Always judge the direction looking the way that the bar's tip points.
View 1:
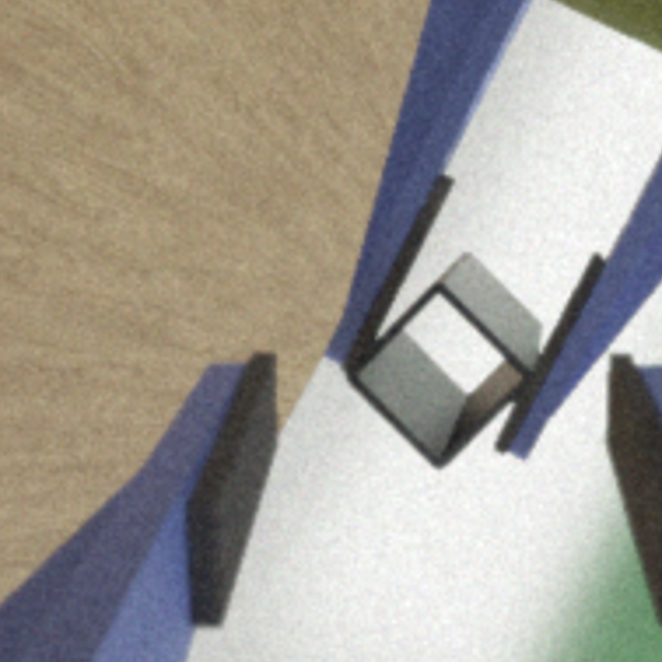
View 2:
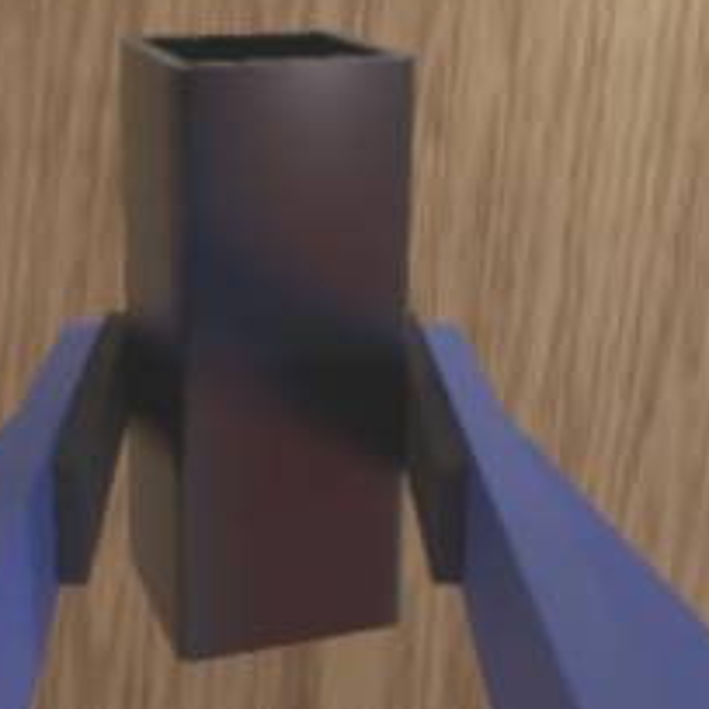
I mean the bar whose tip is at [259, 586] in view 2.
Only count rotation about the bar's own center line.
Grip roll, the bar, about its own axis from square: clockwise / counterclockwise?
counterclockwise
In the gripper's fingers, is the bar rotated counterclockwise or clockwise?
counterclockwise
